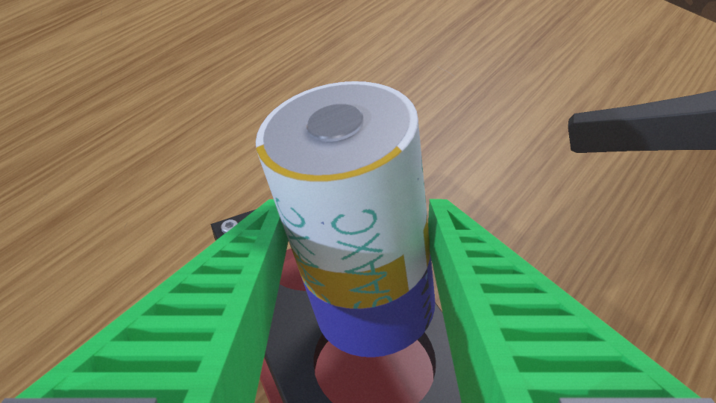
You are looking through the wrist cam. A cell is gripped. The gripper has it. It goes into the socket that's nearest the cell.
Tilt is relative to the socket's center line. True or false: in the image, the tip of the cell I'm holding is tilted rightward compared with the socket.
True

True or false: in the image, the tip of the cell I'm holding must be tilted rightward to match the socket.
False

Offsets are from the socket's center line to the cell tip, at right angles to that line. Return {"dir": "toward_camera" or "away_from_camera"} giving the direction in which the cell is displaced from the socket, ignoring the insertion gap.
{"dir": "away_from_camera"}

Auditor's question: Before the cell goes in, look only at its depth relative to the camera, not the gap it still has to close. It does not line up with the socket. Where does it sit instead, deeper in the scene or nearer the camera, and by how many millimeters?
Deeper in the scene, 9.0 mm
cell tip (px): (375, 304)
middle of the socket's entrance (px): (374, 358)
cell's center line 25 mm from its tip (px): (361, 244)
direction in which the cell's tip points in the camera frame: [0.15, 0.72, 0.68]

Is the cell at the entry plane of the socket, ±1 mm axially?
no
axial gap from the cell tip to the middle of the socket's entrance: 13.3 mm
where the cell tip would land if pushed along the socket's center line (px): (374, 331)
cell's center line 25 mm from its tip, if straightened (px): (377, 244)
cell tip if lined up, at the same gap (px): (375, 332)
